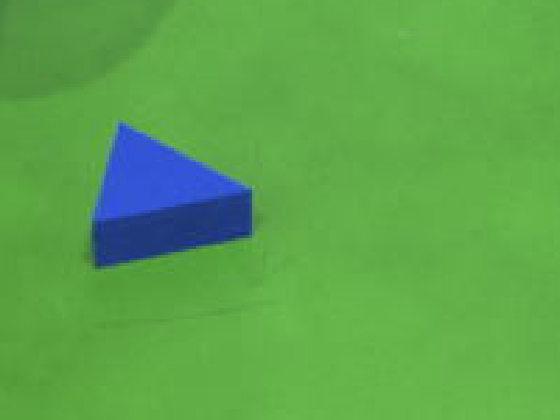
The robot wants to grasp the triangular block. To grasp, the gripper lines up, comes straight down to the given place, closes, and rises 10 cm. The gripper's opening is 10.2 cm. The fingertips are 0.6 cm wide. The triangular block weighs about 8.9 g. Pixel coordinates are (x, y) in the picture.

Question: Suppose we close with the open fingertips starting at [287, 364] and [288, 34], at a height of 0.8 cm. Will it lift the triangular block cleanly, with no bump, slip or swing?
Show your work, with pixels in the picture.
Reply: Way in: clear.
Between the pads: nothing. They close 0.5 cm to the side of it.
Answer: No
